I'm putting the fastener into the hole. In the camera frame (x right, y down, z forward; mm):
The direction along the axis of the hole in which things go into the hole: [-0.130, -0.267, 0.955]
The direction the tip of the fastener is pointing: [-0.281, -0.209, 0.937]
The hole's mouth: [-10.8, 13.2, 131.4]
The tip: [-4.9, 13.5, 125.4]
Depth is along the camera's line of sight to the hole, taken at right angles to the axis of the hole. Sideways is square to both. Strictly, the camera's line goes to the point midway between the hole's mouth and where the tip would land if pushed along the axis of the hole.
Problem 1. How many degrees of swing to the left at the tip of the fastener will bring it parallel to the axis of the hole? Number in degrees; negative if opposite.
-9.3

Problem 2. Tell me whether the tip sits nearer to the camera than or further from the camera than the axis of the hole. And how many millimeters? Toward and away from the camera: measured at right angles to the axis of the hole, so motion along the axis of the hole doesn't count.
1 mm nearer

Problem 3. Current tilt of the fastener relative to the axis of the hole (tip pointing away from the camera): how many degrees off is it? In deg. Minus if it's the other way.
1.4

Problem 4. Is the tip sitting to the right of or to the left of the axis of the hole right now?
Right
